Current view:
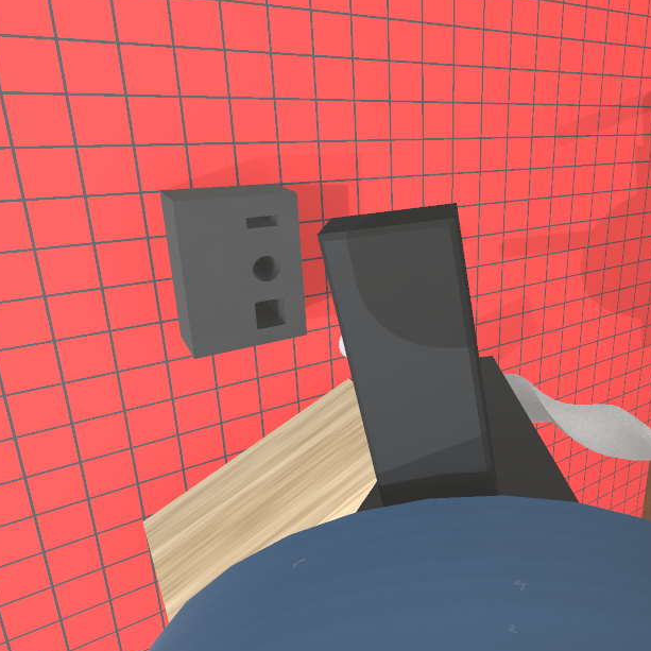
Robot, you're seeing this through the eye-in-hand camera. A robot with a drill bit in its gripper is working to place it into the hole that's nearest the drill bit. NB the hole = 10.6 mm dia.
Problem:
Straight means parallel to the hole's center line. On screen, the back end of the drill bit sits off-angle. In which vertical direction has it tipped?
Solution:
Up

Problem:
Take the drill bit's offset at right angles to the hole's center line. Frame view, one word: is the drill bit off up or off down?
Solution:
down

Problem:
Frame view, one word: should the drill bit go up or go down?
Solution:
up

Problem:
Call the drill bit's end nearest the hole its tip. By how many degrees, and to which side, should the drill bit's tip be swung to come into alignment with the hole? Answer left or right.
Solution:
13 degrees, right

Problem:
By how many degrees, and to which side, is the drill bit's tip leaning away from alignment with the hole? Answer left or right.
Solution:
13 degrees, left

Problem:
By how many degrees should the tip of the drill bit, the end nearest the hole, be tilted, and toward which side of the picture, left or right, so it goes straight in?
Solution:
13° to the right
